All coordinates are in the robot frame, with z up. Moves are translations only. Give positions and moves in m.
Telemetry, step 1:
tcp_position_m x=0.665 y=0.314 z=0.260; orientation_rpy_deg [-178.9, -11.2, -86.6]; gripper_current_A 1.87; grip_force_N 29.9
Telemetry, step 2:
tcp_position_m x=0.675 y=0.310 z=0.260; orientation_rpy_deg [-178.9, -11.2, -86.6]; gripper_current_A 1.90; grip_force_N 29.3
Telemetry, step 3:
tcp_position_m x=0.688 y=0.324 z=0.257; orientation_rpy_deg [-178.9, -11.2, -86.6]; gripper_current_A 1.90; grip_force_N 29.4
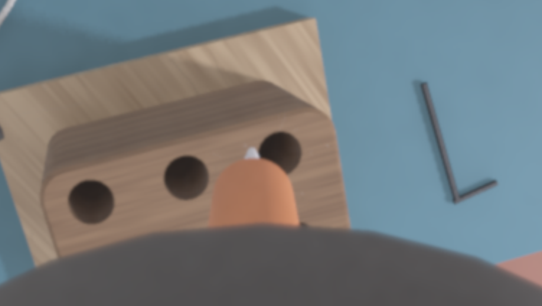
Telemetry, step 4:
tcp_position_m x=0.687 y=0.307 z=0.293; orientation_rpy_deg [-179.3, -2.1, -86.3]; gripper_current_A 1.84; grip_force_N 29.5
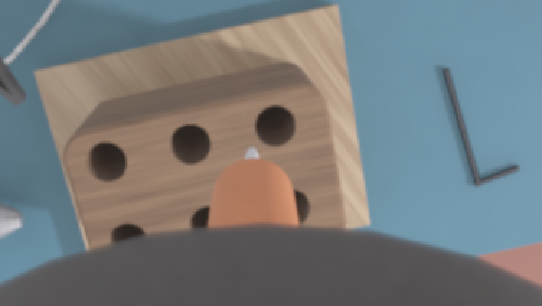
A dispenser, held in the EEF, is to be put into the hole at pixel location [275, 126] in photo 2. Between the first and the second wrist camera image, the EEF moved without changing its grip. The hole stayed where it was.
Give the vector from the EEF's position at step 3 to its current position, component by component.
x=-0.001 y=-0.017 z=0.036
